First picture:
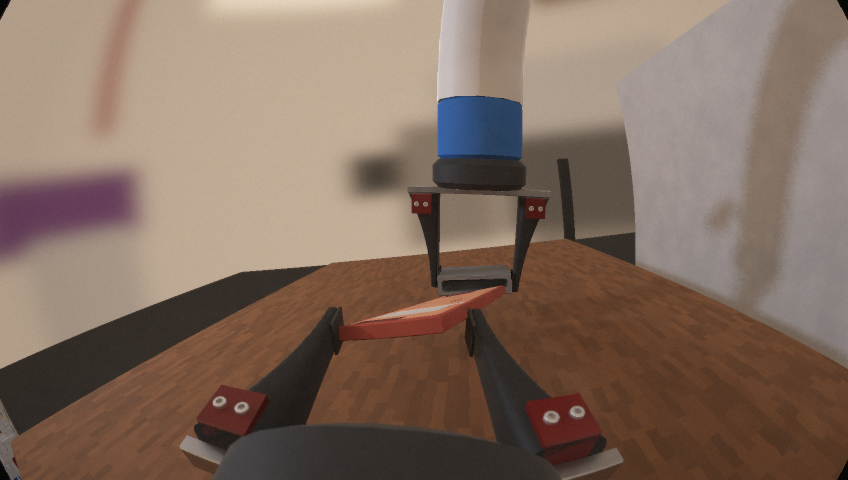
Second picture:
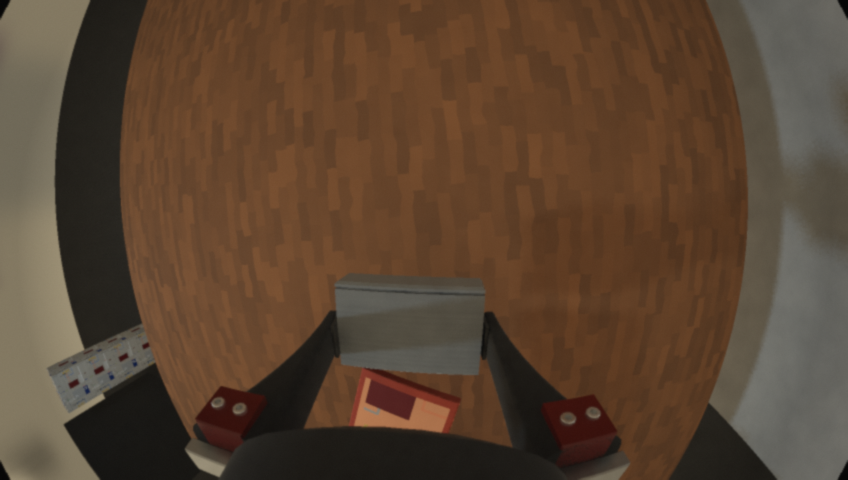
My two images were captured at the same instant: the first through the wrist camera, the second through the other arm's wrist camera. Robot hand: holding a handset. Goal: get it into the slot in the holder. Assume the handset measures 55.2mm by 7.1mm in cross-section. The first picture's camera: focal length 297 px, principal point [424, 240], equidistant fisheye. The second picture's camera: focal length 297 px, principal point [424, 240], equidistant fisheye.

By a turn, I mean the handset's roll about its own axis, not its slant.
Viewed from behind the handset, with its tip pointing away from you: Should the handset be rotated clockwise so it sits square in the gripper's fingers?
yes

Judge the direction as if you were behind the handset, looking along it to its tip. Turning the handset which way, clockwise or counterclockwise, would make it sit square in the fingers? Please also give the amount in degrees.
12.1° clockwise

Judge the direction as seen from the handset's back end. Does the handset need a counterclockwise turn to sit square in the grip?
no

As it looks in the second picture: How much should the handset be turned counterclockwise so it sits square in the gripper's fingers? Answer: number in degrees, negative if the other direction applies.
12.1
